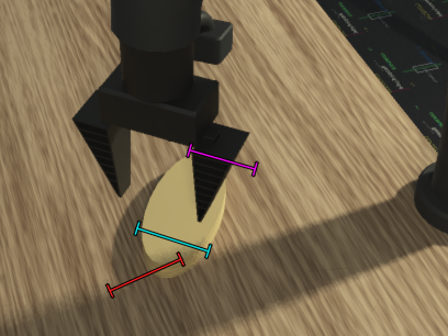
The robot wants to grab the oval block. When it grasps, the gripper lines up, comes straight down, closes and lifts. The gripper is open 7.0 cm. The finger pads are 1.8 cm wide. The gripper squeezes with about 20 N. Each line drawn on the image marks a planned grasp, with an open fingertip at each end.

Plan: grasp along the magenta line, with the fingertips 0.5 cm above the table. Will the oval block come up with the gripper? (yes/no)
no
